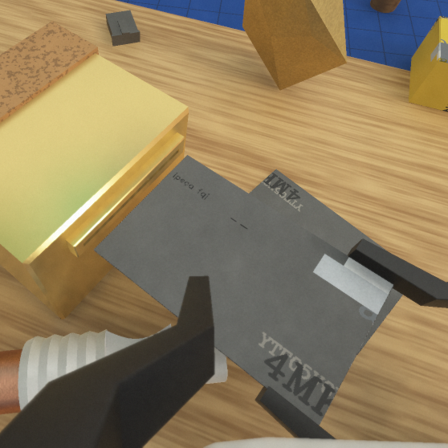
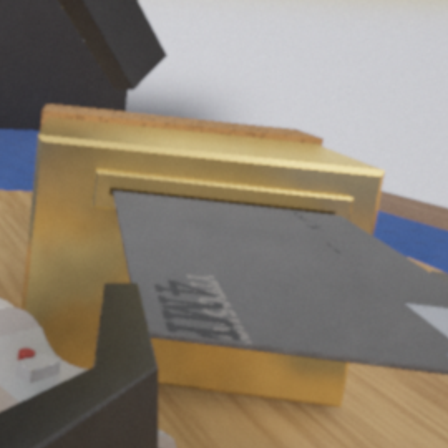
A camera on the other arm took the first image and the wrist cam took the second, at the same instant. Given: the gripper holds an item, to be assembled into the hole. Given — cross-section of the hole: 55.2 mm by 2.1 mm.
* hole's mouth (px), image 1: (134, 194)
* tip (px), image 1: (143, 199)
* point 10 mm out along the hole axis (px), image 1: (155, 208)
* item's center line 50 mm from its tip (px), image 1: (258, 279)
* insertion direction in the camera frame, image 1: [-0.78, -0.54, 0.32]
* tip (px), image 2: (225, 204)
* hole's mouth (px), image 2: (220, 203)
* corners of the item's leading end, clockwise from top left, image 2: (119, 191), (335, 215), (334, 218), (118, 195)
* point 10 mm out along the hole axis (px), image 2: (229, 212)
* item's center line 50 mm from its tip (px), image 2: (284, 268)
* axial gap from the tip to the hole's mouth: 4 mm
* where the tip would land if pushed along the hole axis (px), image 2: (221, 201)
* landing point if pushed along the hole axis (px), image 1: (135, 193)

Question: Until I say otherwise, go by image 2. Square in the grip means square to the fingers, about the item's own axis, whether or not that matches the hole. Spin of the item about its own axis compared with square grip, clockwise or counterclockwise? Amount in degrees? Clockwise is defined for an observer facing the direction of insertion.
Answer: clockwise, 7°

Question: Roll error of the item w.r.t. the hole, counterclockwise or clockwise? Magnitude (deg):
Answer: 0°

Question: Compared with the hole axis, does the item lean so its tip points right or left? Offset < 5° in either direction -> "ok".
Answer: ok
